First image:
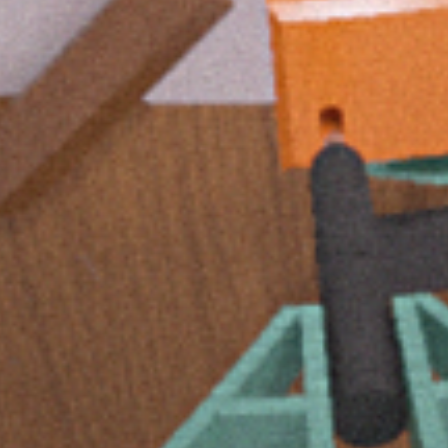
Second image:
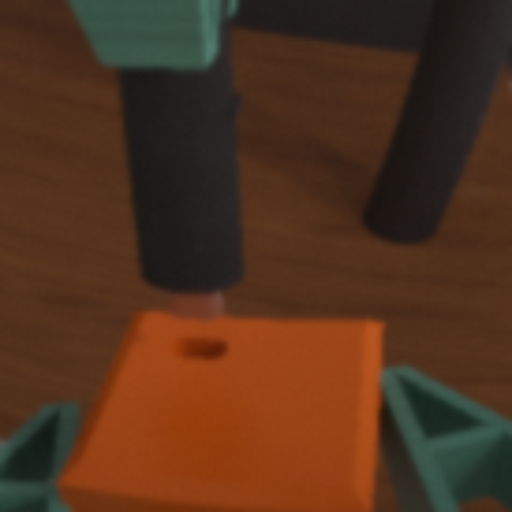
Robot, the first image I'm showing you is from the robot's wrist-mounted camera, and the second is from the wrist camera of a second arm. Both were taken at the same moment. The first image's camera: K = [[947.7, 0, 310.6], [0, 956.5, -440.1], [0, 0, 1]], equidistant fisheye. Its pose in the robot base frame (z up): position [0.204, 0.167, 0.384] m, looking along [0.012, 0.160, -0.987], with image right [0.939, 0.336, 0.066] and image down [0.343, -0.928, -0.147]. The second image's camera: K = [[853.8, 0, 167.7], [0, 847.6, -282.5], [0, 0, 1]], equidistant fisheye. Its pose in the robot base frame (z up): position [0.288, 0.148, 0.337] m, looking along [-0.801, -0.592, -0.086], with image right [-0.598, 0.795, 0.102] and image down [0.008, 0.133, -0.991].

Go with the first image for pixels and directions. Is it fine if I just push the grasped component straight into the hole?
Yes. It's lined up and straight, so guide it straight in.
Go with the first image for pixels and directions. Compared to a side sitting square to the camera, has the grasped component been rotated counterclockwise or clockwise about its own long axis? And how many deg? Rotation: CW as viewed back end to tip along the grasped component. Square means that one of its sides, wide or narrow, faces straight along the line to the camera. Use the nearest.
Hard to tell from this view: probably between 13 deg clockwise and 18 deg counterclockwise. A closer look or another angle would help.
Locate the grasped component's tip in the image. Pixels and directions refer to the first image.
(334, 147)
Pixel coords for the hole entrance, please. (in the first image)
(331, 123)
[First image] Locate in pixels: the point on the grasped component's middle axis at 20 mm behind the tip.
(348, 255)
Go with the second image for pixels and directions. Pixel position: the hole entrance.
(198, 348)
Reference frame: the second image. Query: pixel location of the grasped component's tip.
(195, 312)
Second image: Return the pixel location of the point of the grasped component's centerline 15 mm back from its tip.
(185, 193)
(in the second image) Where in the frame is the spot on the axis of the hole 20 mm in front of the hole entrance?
(185, 195)
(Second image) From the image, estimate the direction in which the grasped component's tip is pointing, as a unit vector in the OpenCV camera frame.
[0.07, 1.00, 0.02]
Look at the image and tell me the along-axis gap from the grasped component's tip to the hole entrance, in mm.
5.3 mm
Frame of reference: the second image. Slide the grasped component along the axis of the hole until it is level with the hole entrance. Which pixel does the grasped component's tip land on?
(198, 348)
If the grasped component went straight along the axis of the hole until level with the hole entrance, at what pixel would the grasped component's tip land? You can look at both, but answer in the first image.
(331, 123)
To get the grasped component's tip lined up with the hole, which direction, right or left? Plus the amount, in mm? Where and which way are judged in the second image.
0.0 mm
